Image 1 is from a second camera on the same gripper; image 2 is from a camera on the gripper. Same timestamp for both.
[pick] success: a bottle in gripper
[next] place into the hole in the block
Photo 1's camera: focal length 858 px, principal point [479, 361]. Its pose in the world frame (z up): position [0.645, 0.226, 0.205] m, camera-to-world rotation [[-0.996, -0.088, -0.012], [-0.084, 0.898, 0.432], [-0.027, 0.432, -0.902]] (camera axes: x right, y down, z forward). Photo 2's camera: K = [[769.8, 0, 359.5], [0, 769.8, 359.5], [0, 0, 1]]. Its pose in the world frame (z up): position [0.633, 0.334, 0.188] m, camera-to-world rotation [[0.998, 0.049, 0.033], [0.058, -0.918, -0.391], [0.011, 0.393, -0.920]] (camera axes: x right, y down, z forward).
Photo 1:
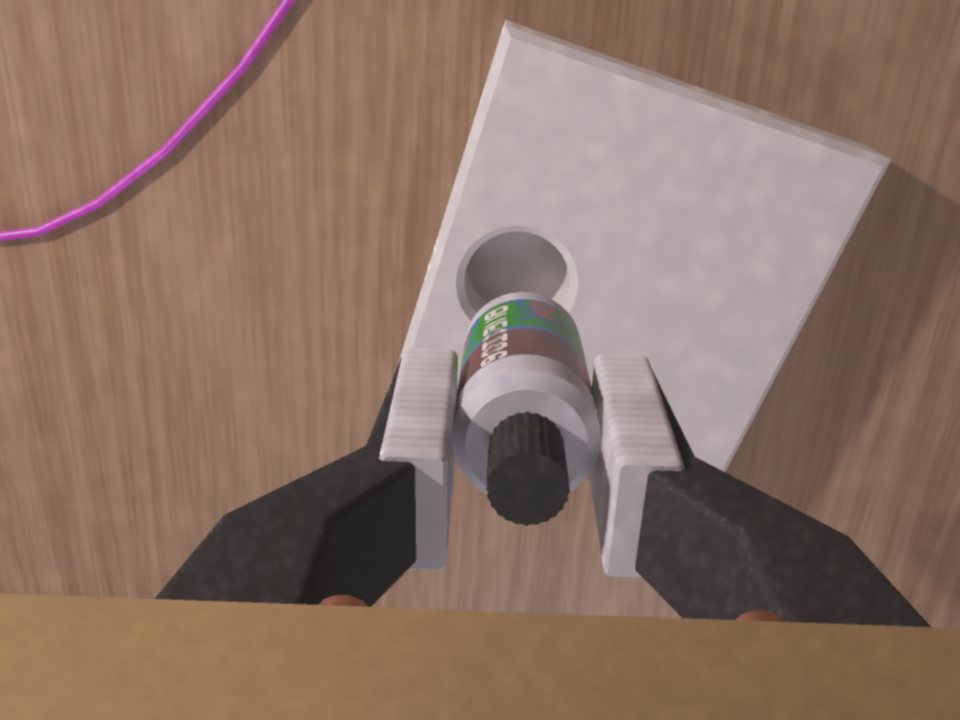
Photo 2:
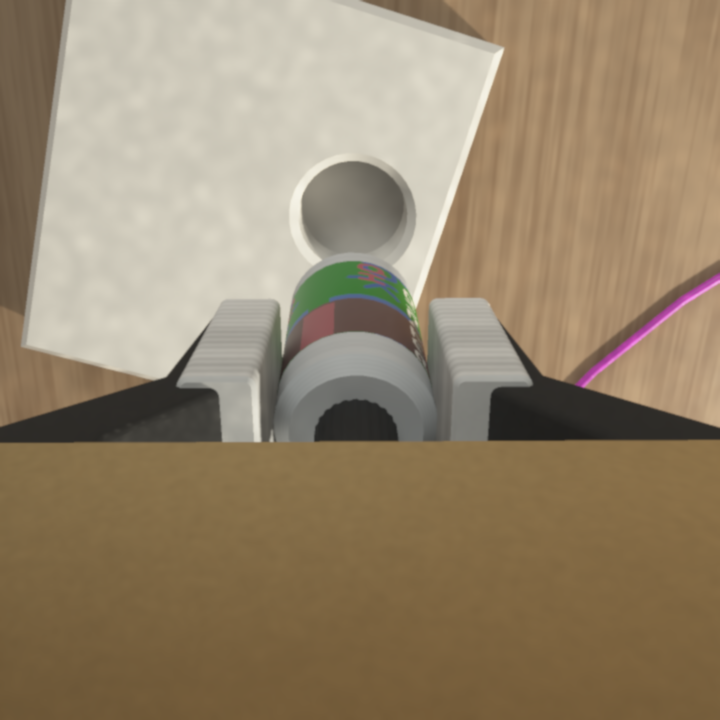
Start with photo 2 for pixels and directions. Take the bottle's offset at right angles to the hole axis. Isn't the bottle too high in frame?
No
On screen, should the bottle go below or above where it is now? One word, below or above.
above
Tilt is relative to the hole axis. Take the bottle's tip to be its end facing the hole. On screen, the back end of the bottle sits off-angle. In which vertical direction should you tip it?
Up
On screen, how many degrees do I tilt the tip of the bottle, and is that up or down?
4°, down
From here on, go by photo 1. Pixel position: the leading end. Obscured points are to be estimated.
[522, 344]
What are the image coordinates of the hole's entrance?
[516, 284]
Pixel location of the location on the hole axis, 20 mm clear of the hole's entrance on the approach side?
[518, 318]
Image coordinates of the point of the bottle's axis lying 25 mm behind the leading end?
[524, 399]
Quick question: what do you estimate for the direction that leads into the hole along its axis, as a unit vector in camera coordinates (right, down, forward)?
[0.03, -0.43, 0.90]
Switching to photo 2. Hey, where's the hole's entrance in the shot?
[352, 218]
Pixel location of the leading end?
[352, 306]
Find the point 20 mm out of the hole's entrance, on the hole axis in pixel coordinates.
[353, 240]
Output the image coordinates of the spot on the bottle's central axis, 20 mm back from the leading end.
[353, 359]
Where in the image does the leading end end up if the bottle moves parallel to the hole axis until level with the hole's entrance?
[351, 241]
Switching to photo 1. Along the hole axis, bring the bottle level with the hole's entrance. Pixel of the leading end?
[518, 263]
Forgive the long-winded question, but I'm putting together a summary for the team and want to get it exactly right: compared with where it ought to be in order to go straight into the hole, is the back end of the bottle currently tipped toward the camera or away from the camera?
Toward
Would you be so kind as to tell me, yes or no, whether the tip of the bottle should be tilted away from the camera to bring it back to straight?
No
